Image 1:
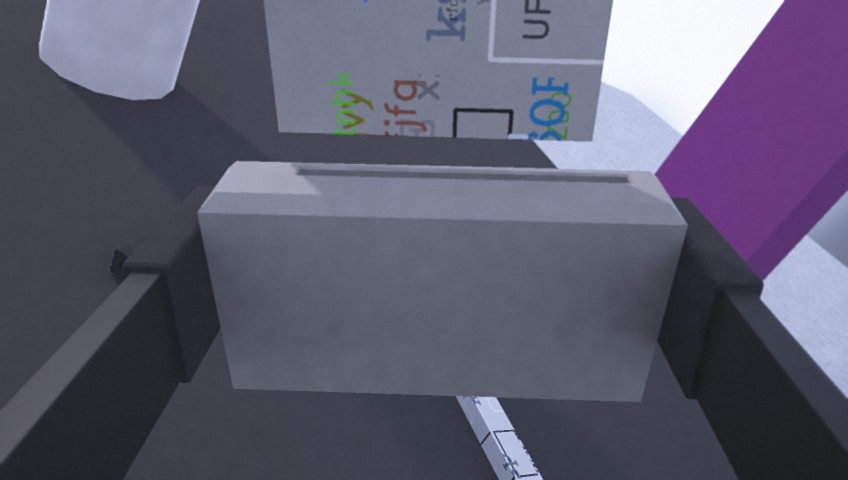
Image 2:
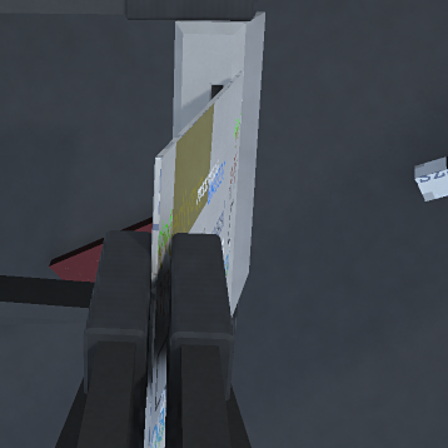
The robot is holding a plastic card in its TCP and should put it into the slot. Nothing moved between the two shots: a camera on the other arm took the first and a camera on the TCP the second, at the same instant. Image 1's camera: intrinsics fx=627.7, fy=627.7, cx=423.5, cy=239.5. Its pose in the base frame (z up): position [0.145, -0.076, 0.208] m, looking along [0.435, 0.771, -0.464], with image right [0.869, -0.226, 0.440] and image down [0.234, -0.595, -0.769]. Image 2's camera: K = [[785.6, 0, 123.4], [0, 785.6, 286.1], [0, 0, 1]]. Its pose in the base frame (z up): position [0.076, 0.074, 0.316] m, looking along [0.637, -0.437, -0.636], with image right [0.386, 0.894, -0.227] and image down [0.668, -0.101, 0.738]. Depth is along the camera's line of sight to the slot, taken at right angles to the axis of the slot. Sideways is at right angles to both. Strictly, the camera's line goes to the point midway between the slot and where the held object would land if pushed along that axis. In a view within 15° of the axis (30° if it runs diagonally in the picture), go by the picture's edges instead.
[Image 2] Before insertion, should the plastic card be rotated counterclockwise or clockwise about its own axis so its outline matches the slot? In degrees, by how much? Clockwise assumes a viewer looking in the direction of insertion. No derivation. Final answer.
Counterclockwise, 1°
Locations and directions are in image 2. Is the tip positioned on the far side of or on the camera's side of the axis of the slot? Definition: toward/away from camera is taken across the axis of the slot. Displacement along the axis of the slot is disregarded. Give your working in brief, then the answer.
Image 2: tip at (233, 186), slot at (212, 199)
Image 1: tip at (433, 136), slot at (462, 174)
Let g be the gap along the axis, d the offset away from image 2's camera, and s the offset to the right in image 2
s ≈ 2.6 mm
In image 2 it looks -5.3 mm out along the axis: 0.33 g + 0.95 d - 0.02 s = -5.3
In image 1 it looks 6.3 mm out along the axis: 0.9 g - 0.19 d + 0.39 s = 6.3
Solving: g = 4.4 mm, d = -7.0 mm
Final answer: Camera's side
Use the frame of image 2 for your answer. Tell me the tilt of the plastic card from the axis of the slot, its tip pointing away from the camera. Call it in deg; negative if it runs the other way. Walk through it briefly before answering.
If it were straight, the plastic card would be seen about 17° from end-on
It's seen about 17° from end-on
Its rear end leans 17 - 17 = 0°
Final answer: 0
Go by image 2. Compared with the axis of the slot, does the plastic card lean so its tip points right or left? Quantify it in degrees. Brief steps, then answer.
Tip at (233, 186)
50 mm back along its center line: (195, 257)
If it were straight, that would be at (191, 257)
The difference has a component of 3.8 px right
At about 5.45 px/mm, that's 3.8 / 5.45 = 0.7 mm
Its rear end leans asin(0.7 / 50) = 1° that way, so its tip points left
Final answer: Left, 1°
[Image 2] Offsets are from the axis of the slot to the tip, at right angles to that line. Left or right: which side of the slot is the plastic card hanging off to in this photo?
right
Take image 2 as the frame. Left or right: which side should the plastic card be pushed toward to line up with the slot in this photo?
left
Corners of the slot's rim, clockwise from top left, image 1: (299, 167), (627, 174), (631, 182), (296, 174)
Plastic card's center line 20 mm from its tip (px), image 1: (435, 16)
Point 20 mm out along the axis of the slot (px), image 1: (468, 55)
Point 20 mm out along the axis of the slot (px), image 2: (196, 224)
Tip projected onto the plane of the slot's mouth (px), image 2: (235, 181)
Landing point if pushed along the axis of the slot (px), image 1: (433, 160)
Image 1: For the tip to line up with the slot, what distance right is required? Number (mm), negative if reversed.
5.1
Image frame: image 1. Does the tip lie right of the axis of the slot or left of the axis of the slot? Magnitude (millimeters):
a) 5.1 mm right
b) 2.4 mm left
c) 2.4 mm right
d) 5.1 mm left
d
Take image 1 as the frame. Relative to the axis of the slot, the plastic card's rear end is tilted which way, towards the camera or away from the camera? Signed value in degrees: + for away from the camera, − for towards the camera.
1
